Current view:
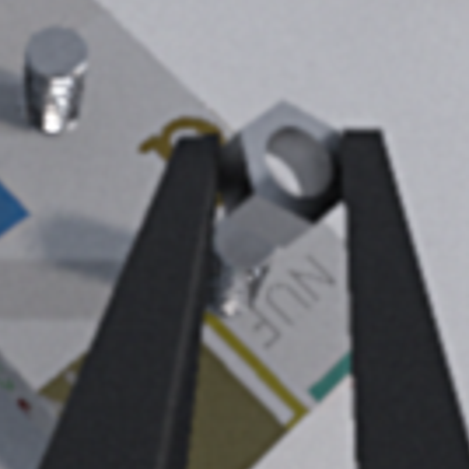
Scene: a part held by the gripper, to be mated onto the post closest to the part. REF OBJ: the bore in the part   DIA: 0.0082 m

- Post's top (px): x=246, y=238
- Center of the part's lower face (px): x=267, y=187
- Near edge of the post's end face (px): x=235, y=265
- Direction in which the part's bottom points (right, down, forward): [-0.53, 0.50, 0.69]
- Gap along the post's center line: 12.6 mm
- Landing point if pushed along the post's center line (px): x=246, y=238
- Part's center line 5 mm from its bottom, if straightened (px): x=276, y=164

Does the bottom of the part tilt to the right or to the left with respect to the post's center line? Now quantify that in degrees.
Left, 18 degrees

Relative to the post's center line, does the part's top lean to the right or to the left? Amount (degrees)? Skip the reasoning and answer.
Right, 18 degrees
